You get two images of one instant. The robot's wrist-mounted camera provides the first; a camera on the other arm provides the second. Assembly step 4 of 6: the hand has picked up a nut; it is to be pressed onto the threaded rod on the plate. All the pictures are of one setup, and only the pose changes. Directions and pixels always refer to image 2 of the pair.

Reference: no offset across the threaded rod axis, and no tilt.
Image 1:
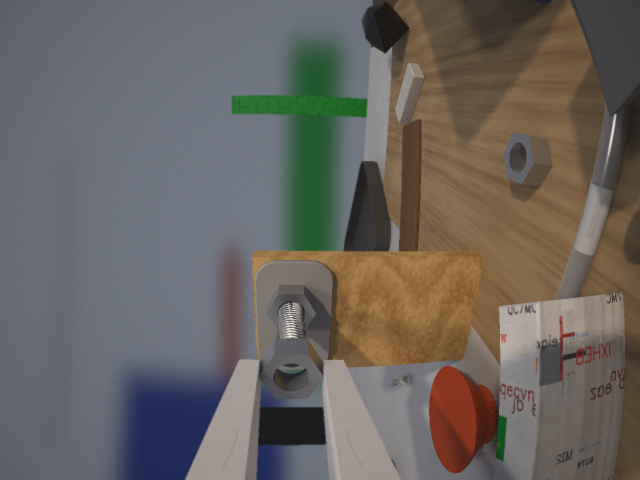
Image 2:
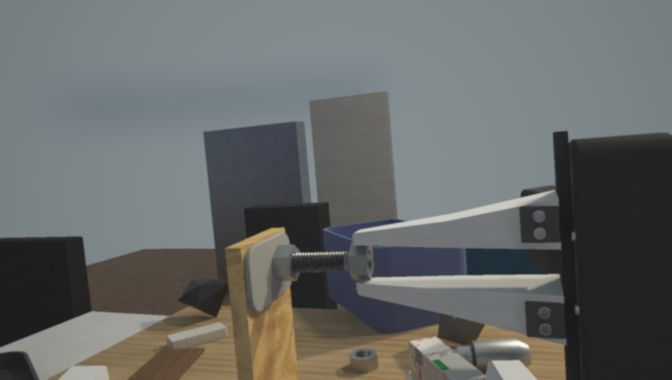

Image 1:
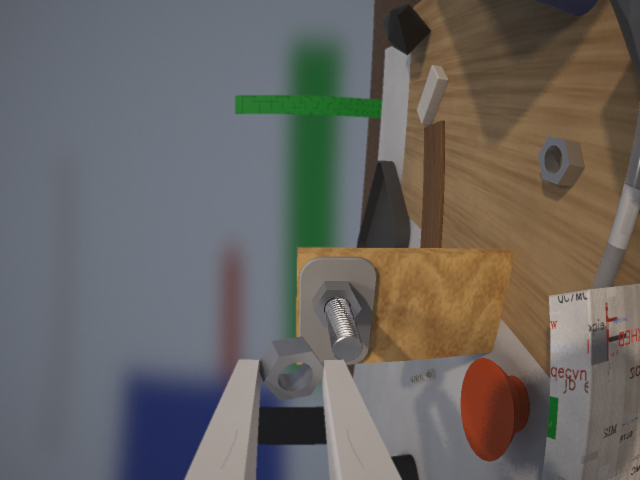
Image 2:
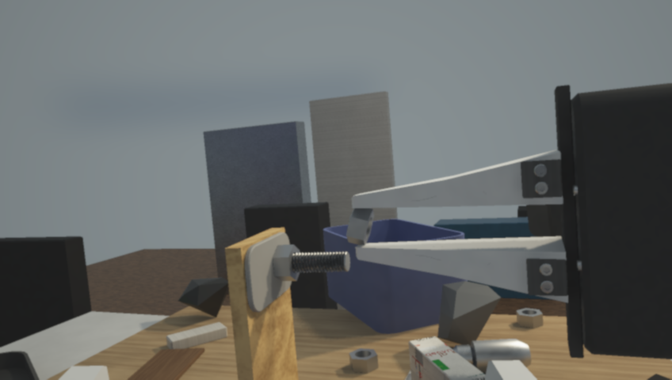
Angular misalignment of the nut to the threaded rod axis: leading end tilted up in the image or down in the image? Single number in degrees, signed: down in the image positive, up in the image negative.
-16

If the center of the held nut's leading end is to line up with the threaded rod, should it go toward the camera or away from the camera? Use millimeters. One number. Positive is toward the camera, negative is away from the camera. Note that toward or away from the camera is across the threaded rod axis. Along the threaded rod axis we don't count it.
-5.5

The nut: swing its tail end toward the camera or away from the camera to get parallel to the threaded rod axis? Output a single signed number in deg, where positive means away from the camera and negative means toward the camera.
-4

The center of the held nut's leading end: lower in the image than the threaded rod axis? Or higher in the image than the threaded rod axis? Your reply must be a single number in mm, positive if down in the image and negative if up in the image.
-21.7

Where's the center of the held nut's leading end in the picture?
[351, 223]

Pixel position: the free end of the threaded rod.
[347, 261]

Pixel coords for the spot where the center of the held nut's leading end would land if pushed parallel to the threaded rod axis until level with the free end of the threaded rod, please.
[344, 223]

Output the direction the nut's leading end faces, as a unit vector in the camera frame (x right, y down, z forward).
[-0.95, -0.22, 0.22]

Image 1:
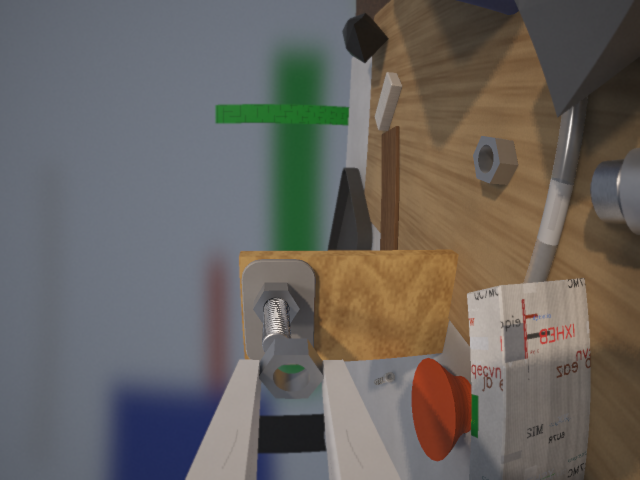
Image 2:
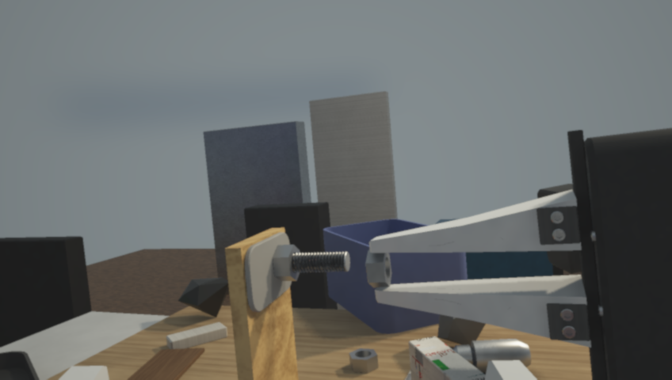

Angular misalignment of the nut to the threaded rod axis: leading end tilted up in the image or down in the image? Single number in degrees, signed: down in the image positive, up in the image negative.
2

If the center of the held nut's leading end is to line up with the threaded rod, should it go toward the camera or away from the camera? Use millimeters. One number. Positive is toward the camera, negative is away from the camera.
2.9

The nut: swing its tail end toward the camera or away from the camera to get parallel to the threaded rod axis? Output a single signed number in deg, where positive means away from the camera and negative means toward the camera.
2

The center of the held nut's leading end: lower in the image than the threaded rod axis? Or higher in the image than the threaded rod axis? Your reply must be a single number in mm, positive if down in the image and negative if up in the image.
4.5

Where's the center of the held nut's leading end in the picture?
[370, 268]

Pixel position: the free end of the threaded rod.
[347, 261]

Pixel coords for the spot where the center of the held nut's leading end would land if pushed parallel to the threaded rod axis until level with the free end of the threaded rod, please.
[349, 269]

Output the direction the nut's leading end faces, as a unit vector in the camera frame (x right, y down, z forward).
[-0.95, 0.10, 0.29]

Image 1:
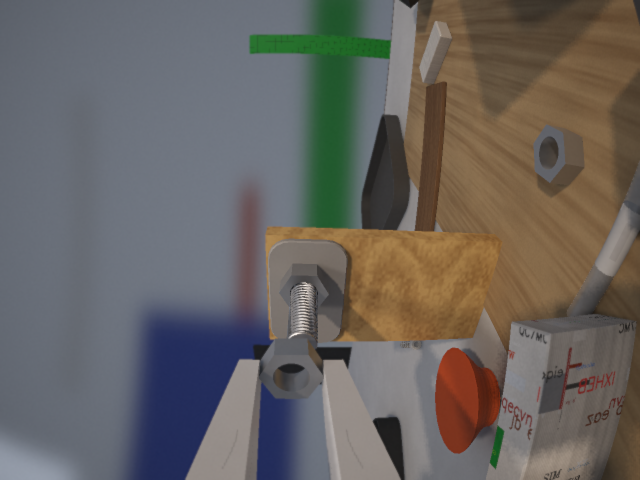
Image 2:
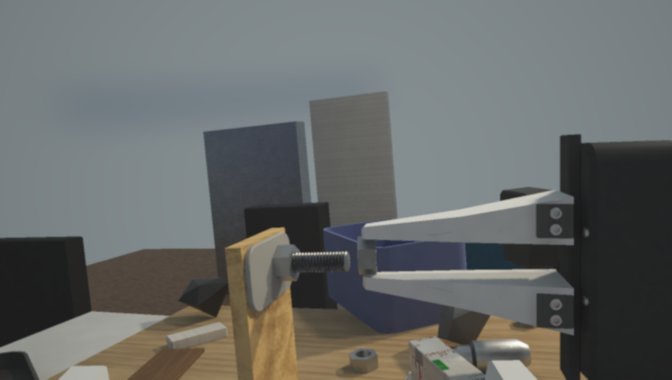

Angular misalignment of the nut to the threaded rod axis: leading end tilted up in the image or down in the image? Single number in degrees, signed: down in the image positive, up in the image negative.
-1

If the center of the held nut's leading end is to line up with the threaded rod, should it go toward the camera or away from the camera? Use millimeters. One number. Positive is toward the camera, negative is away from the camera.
-2.3

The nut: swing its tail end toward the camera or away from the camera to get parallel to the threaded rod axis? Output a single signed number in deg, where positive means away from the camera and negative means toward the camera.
-11

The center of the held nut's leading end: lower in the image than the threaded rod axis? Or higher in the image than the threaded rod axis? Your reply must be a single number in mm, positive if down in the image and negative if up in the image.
-3.2

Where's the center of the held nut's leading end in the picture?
[358, 255]

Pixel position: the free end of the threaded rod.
[347, 261]

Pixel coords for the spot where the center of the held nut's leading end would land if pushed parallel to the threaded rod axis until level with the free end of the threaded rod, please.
[346, 255]

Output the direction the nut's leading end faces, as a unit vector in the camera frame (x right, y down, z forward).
[-1.00, 0.03, 0.08]

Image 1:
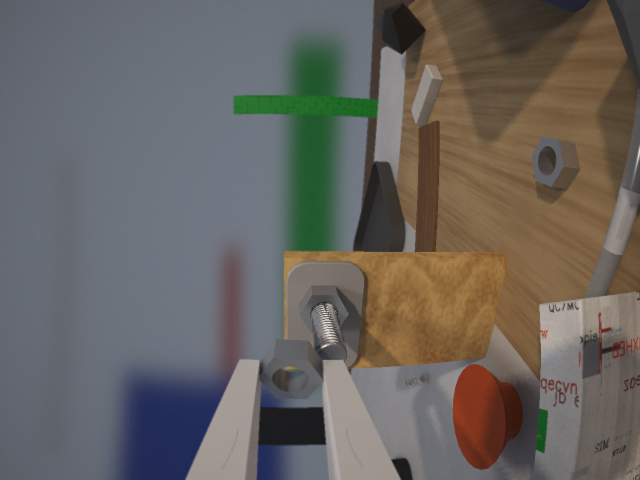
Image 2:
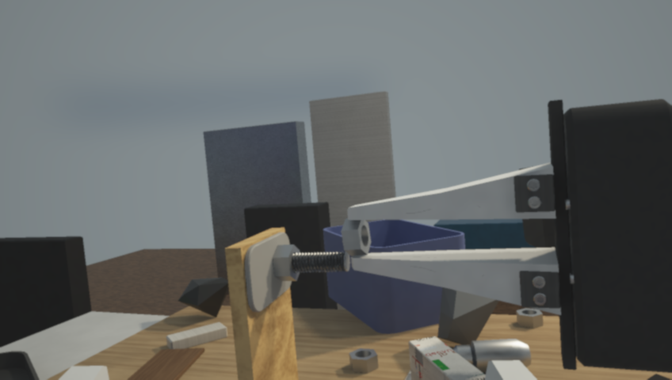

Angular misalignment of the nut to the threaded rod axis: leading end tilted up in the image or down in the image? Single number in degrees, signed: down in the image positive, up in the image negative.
3

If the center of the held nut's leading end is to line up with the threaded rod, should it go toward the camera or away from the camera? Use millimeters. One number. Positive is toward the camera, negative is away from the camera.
-2.9

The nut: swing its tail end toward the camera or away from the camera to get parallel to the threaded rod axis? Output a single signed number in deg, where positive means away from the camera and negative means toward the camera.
6

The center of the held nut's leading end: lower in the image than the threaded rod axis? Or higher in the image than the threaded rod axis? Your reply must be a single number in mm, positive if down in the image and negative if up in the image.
-13.9

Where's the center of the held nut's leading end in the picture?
[348, 237]

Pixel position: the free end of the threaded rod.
[347, 261]

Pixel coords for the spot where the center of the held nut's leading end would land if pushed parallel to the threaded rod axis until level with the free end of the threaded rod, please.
[345, 237]

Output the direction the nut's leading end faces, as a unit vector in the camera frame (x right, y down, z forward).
[-0.92, 0.12, 0.36]
